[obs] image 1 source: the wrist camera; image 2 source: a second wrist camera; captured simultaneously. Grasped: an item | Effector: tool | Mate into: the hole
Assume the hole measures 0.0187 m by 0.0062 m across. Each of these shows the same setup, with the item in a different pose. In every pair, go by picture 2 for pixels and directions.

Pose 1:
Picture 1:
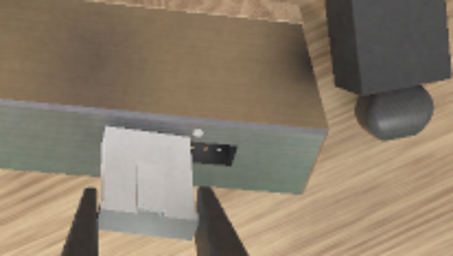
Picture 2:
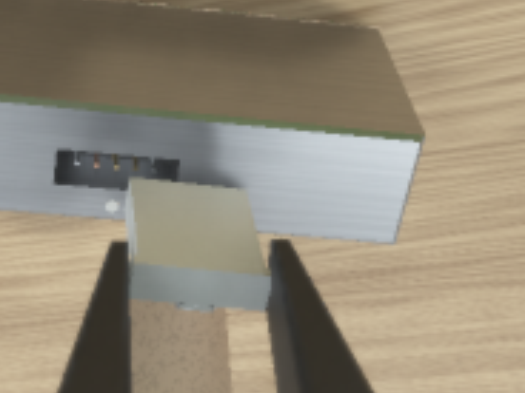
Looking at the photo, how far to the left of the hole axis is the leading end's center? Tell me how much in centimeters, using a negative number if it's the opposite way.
-1.0
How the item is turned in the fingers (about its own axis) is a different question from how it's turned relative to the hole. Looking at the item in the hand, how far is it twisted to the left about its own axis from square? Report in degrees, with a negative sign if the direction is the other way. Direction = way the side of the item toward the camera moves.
-9
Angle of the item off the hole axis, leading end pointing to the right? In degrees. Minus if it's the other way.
-2
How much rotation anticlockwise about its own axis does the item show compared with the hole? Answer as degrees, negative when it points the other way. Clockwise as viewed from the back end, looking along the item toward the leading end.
-2
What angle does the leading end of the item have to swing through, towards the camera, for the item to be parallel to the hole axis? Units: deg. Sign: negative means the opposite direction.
1
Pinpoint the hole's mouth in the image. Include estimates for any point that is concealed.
[116, 172]
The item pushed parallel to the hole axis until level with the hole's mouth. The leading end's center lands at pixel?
[184, 195]

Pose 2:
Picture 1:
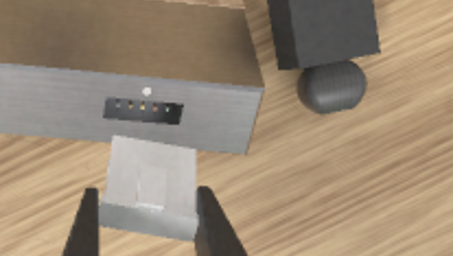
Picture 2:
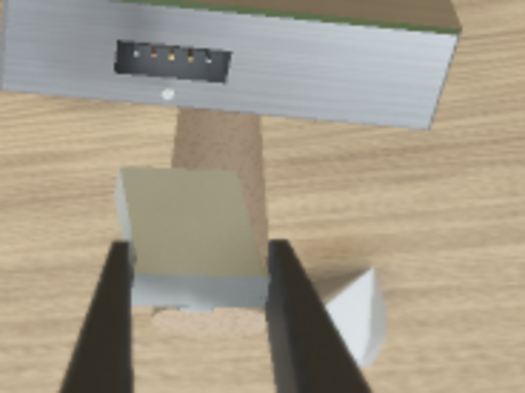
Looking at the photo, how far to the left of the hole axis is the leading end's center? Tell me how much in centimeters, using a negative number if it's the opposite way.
0.1
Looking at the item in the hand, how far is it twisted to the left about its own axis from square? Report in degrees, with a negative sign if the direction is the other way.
-8
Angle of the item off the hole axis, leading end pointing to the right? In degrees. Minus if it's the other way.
-6
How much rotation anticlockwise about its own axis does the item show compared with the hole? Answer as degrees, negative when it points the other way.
-2
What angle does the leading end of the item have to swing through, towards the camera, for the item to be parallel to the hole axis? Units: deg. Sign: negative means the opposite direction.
-3
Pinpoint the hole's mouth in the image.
[172, 62]
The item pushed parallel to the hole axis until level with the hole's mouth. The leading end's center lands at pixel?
[168, 94]

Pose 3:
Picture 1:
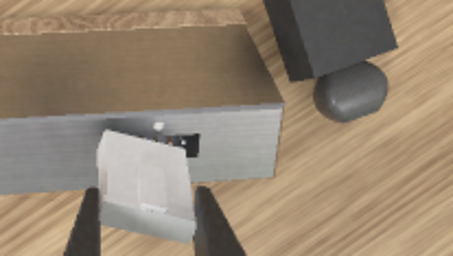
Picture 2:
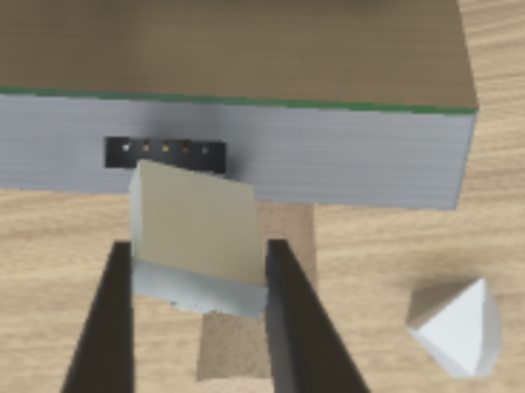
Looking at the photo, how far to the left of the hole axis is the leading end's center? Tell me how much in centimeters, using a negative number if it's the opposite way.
-0.4
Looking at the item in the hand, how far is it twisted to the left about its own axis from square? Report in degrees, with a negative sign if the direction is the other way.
-17
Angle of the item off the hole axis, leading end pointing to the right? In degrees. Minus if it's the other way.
-5
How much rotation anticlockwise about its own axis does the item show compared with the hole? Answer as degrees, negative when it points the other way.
-17
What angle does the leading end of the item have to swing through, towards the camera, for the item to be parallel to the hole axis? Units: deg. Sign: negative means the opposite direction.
3
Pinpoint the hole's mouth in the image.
[164, 155]
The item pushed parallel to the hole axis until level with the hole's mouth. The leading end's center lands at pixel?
[191, 169]

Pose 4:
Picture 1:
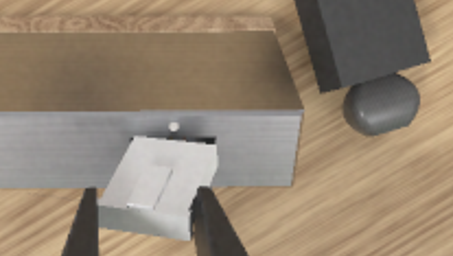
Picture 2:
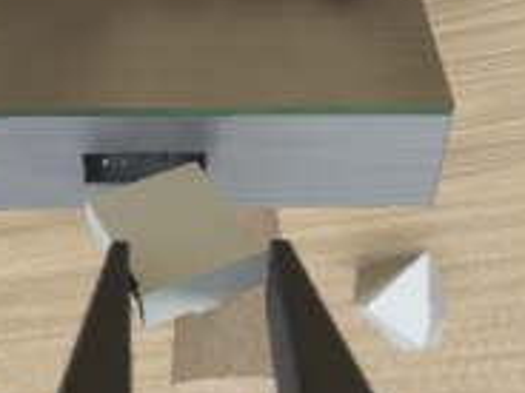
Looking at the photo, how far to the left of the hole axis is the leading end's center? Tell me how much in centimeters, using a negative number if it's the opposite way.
0.1
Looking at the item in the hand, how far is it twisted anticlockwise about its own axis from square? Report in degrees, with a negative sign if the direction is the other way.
7
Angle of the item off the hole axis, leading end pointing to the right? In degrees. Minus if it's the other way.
-21
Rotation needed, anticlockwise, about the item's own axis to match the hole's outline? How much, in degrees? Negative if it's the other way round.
-6
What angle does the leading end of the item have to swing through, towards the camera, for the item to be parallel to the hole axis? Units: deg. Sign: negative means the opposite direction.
5
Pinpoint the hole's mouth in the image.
[144, 168]
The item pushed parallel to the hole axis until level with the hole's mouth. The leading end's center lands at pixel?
[141, 178]
